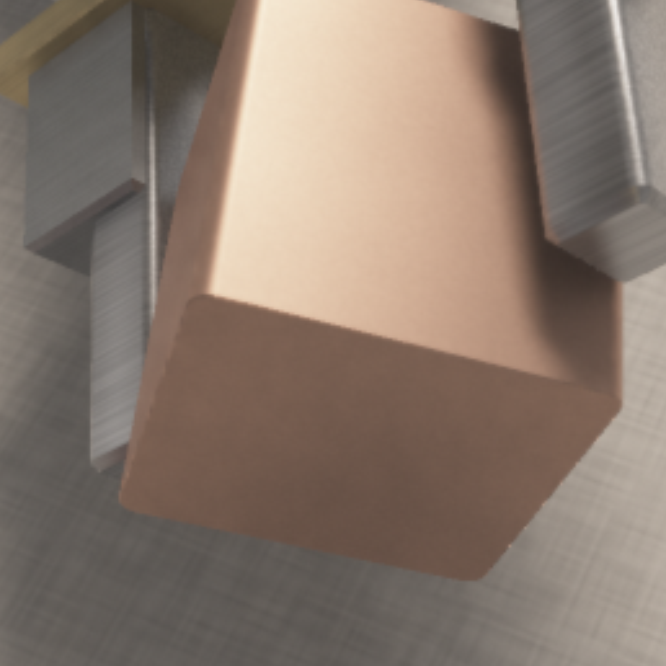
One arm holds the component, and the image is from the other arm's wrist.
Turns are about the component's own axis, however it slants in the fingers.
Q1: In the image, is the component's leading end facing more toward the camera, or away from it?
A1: toward

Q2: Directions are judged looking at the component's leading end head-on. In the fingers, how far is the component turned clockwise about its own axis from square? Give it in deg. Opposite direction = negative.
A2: -30
